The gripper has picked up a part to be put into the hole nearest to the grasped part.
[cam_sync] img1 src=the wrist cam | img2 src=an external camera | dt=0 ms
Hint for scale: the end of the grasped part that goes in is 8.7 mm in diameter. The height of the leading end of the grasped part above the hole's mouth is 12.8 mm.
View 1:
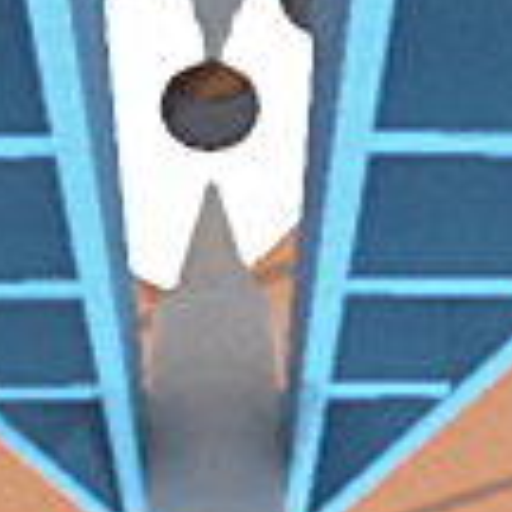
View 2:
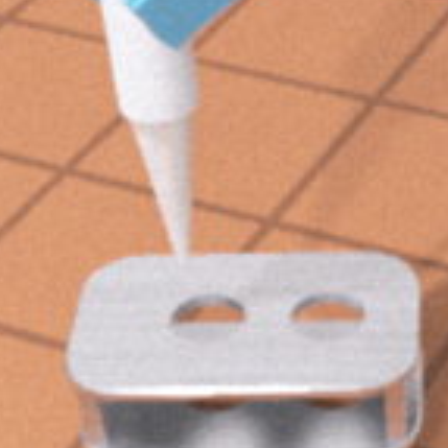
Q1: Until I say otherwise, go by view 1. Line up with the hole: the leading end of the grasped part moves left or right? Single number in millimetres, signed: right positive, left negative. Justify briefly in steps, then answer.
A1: Tip at [211, 184], hole at [209, 107]
Gap along the axis ≈ 12.8 mm
Pushed straight in, it lands at [211, 130]
Its miss has a component of 1.2 px right
Scale that way ≈ 9.41 px/mm
Offset = 1.2 / 9.41 = 0.1 mm
So: -0.1

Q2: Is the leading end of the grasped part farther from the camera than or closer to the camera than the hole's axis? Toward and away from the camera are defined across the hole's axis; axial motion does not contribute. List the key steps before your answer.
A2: View 1: tip at [211, 184], hole at [209, 107]
View 2: tip at [183, 258], hole at [207, 318]
Let g be the gap along the axis, d the offset away from view 1's camera, and s the offset to the right in view 1
s ≈ 0.1 mm
In view 1 it looks 7.7 mm out along the axis: 0.41 g + 0.91 d = 7.7
In view 2 it looks 9.1 mm out along the axis: 0.78 g - 0.33 d - 0.53 s = 9.1
Solving: g = 12.9 mm, d = 2.7 mm
So: farther

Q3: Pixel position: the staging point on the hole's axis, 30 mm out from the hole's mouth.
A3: [211, 243]

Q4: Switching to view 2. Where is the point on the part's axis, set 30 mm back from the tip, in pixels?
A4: [155, 79]

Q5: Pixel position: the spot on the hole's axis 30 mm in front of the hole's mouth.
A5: [183, 151]

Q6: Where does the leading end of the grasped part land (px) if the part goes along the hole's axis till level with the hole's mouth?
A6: [194, 326]
